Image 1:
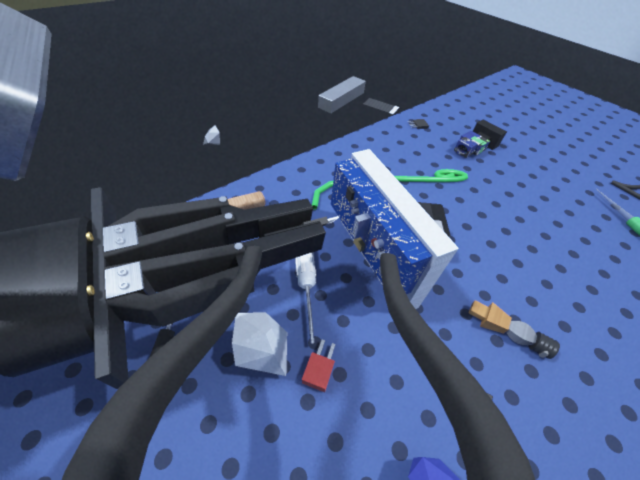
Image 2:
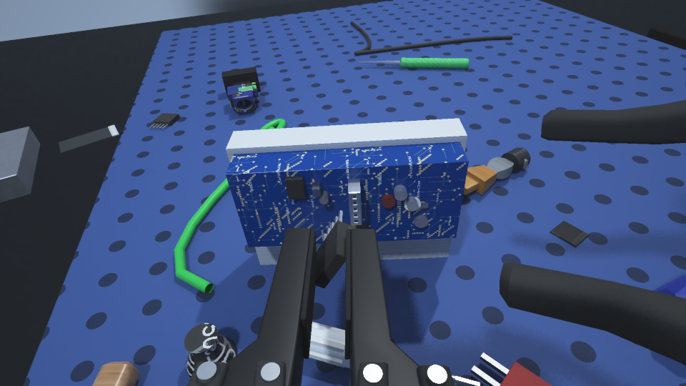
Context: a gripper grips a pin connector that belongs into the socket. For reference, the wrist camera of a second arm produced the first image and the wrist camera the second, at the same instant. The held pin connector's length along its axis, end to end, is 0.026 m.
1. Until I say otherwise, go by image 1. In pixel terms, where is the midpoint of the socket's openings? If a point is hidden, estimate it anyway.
(355, 228)
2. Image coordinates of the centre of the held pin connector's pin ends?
(334, 219)
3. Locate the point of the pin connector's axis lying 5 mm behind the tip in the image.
(328, 221)
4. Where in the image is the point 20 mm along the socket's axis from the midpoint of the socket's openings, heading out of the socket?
(330, 235)
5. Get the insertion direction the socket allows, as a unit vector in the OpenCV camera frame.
[0.91, -0.29, 0.30]
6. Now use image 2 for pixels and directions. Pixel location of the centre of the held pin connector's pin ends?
(332, 223)
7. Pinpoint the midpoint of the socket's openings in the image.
(355, 209)
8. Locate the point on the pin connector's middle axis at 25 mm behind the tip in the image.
(330, 270)
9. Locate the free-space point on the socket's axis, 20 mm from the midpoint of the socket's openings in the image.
(356, 243)
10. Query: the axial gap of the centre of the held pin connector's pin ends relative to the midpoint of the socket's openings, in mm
12.3 mm
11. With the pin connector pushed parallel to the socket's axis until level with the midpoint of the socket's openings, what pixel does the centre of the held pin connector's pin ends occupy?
(333, 203)
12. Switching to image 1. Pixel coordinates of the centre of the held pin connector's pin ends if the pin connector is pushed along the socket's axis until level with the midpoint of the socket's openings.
(349, 215)
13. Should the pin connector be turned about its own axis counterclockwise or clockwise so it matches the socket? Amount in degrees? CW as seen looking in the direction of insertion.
counterclockwise, 31°
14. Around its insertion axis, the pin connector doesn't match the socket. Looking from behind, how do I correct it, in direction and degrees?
Counter-clockwise by 31°
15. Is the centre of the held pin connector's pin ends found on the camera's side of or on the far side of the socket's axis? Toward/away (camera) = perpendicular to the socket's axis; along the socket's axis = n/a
far side
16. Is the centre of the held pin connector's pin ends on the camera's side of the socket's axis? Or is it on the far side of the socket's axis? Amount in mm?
far side, 2.2 mm
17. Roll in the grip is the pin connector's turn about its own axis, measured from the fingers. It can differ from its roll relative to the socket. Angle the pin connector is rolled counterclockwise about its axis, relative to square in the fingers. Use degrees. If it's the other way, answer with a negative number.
-27
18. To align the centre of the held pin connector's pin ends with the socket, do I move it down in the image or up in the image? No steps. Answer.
down
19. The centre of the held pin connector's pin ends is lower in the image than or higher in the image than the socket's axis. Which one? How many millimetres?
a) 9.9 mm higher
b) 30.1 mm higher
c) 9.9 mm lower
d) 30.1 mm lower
a
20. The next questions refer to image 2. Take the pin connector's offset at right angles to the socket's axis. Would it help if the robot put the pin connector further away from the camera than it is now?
Yes
